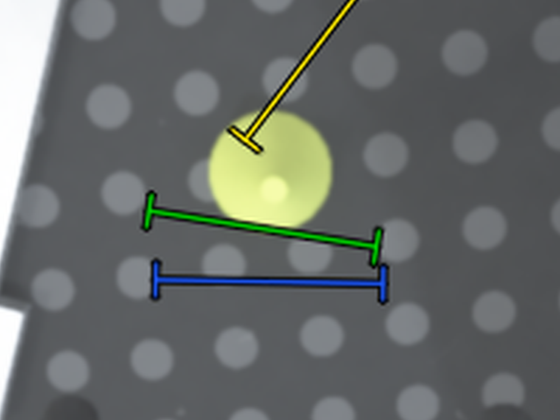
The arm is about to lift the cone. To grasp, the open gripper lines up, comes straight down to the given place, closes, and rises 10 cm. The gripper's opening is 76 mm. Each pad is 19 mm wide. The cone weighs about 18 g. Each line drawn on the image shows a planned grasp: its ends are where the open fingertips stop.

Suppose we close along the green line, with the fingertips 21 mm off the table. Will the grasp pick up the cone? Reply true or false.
false
